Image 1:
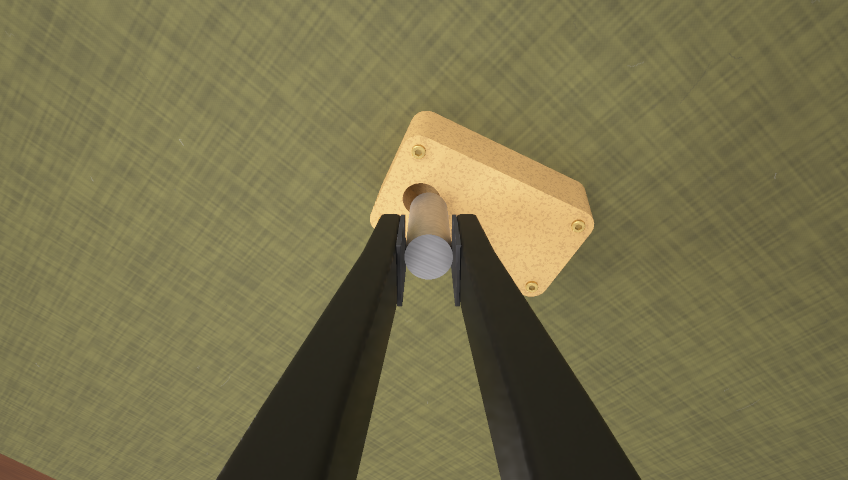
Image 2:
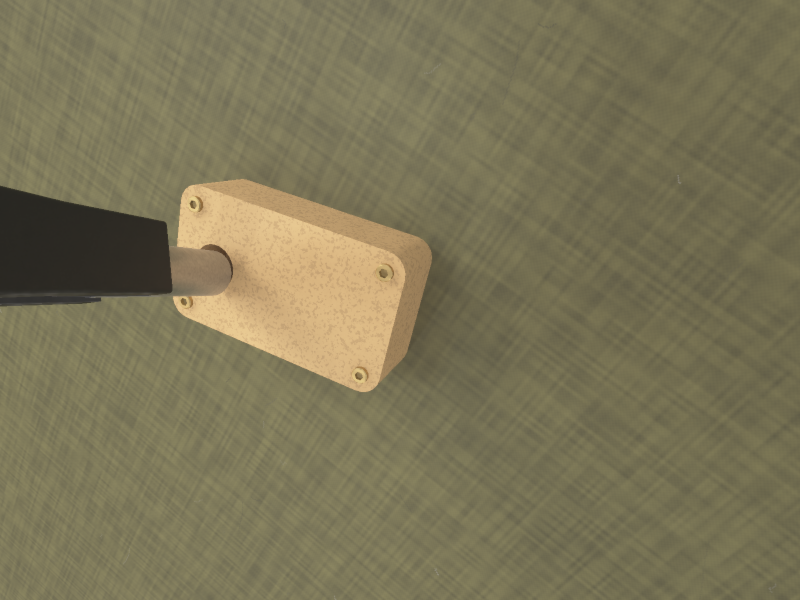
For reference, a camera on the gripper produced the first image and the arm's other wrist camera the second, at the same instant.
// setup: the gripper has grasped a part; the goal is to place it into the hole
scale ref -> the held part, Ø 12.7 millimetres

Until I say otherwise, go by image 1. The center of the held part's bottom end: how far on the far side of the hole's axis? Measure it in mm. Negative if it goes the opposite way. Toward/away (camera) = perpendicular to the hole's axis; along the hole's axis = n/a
1

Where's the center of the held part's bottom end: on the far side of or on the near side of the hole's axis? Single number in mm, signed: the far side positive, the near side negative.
1

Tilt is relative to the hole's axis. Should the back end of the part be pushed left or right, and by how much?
Left, 3.2°

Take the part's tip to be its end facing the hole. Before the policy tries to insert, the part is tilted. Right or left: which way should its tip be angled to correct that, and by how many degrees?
Right, 3.2 degrees

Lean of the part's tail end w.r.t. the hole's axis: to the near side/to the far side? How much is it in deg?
near side, 15.2°

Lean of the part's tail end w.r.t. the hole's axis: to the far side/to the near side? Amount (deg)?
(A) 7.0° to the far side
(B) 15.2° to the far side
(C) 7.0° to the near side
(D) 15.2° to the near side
D

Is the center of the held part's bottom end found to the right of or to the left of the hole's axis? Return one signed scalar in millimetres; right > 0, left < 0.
3
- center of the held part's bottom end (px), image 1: (428, 210)
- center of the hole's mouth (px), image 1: (421, 200)
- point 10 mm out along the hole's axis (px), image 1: (418, 215)
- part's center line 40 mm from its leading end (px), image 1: (428, 254)
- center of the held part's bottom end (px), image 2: (211, 273)
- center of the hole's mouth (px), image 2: (214, 266)
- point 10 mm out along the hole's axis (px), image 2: (190, 274)
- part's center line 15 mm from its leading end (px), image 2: (175, 271)
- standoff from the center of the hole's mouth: 5 mm
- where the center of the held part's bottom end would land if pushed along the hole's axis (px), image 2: (223, 269)
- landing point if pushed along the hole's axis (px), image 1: (430, 203)
